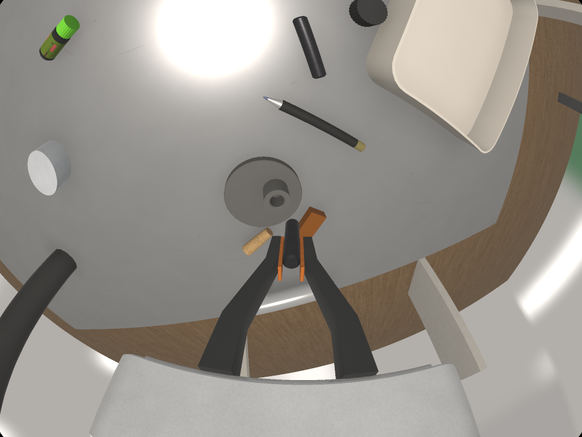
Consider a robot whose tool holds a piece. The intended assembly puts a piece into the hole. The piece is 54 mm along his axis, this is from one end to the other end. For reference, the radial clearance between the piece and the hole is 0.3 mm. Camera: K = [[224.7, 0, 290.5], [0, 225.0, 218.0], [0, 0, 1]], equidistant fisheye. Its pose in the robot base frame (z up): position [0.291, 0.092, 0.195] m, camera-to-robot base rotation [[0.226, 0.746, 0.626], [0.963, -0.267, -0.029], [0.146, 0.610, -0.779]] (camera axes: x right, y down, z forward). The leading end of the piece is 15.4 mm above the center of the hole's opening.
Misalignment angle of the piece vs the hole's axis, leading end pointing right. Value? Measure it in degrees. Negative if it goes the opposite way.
8

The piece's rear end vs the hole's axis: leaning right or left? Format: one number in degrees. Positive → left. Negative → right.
8

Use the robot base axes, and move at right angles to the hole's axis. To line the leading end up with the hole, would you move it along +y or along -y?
-y

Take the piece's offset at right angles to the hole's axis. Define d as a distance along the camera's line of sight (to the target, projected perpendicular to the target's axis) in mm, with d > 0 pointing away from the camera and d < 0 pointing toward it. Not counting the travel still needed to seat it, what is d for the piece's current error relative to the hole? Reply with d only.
15.7

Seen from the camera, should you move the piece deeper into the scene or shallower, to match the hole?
Shallower

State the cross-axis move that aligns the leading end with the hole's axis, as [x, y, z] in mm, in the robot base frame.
[-16.4, -7.6, 0.0]

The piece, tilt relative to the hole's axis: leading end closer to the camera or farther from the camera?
farther

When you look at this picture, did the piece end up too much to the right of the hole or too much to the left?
right

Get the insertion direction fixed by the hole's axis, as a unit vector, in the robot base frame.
[0.00, 0.00, -1.00]

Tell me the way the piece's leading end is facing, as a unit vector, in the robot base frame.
[0.22, 0.12, -0.97]

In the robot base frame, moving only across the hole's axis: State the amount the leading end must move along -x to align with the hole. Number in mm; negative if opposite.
16.4
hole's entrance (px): (277,201)
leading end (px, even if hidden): (292,224)
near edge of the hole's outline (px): (276,196)
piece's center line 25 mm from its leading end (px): (292,239)
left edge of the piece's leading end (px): (287,224)
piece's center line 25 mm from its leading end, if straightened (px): (297,244)
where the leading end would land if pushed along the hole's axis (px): (289,213)
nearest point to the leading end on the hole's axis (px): (279,212)
